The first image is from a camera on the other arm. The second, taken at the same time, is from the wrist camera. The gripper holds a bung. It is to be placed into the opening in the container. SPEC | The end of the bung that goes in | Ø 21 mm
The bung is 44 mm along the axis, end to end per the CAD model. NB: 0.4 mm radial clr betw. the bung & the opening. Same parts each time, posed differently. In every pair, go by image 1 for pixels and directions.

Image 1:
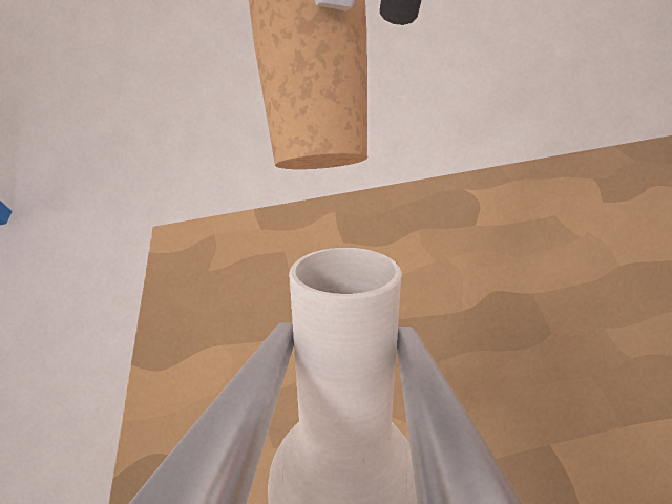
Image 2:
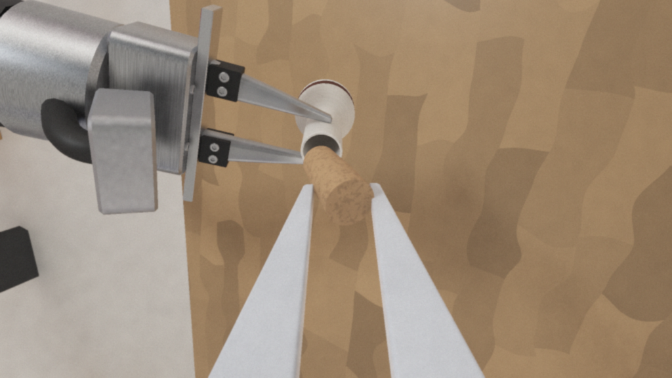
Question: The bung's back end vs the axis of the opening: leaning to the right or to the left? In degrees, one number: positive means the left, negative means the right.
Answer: 4.2

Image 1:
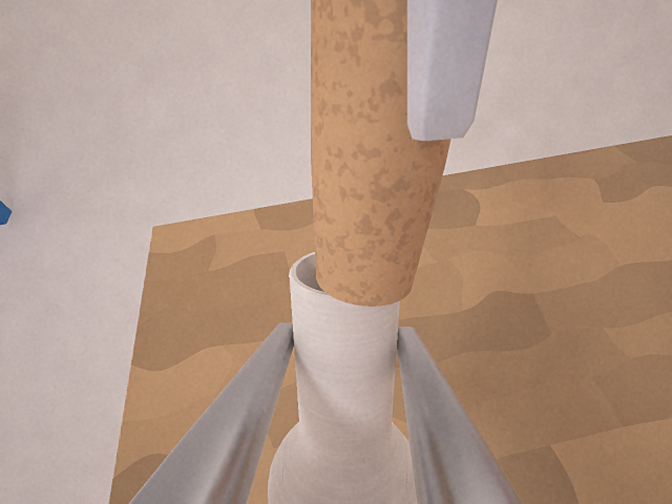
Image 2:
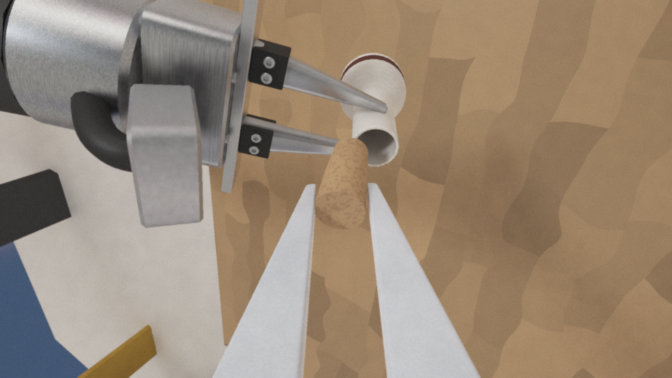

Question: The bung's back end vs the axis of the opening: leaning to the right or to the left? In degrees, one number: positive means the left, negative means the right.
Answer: -4.2

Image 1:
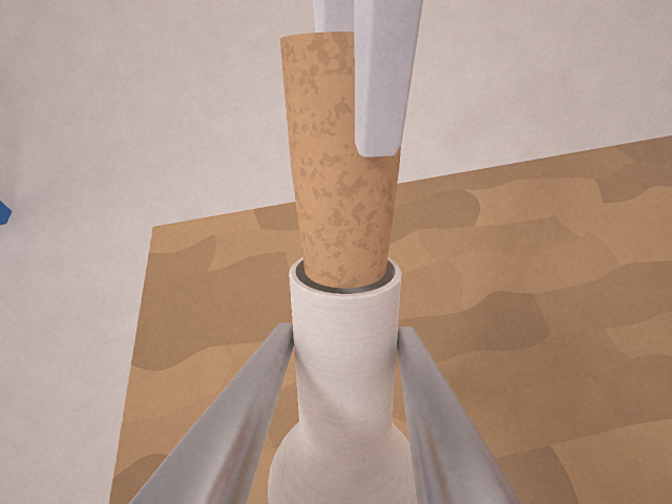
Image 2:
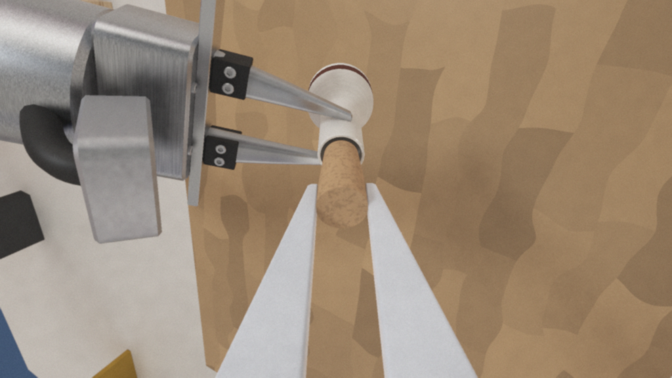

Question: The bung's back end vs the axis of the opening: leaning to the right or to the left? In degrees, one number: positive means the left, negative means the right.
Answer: 0.0

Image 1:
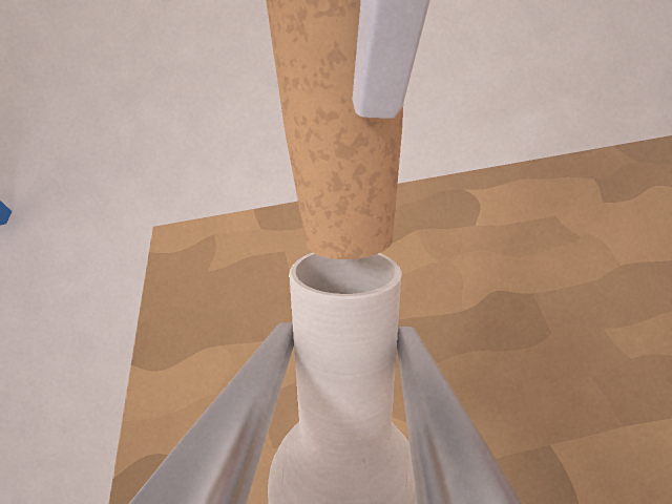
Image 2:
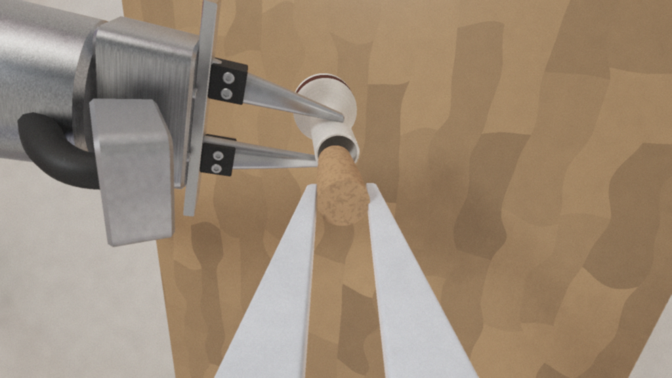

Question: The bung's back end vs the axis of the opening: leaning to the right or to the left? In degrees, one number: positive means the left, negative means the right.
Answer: 2.8

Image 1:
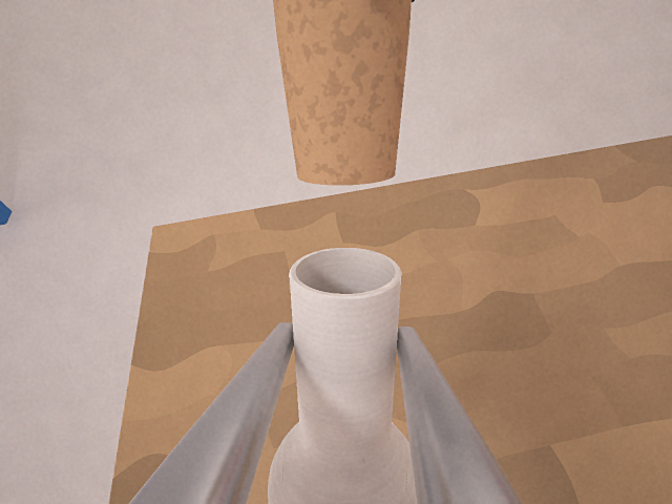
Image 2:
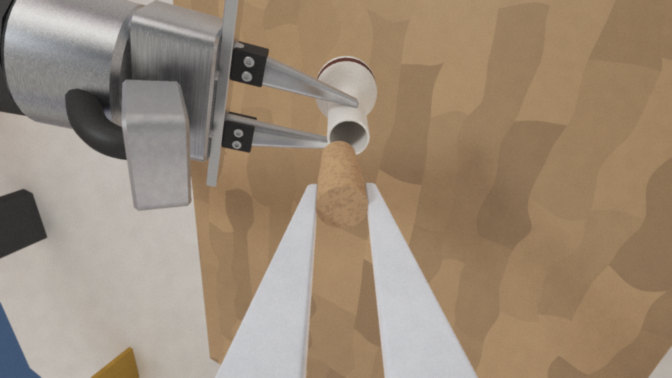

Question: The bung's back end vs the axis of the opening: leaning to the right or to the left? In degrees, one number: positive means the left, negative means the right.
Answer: 1.3
